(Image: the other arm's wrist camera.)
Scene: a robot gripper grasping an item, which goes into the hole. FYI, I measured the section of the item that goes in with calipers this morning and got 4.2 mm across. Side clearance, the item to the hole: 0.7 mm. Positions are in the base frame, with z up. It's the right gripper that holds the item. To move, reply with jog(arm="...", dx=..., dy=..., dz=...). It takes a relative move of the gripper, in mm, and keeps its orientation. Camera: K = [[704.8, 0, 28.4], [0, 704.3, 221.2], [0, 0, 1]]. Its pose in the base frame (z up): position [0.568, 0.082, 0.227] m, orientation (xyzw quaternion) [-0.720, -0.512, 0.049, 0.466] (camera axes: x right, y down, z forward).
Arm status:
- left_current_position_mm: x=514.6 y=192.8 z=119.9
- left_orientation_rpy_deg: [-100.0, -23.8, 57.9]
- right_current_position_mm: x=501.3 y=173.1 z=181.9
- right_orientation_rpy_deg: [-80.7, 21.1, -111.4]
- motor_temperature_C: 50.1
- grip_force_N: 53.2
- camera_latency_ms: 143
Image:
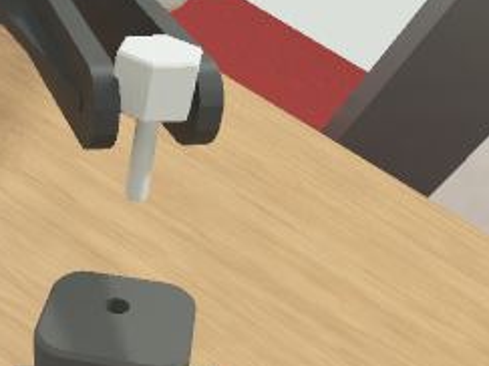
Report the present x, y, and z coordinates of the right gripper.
x=501.3 y=173.1 z=181.9
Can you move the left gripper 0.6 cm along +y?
jog(arm="left", dx=0.0, dy=6.0, dz=0.0)
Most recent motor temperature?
50.1 C
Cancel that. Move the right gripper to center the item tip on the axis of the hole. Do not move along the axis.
jog(arm="right", dx=-3.9, dy=1.1, dz=-1.0)
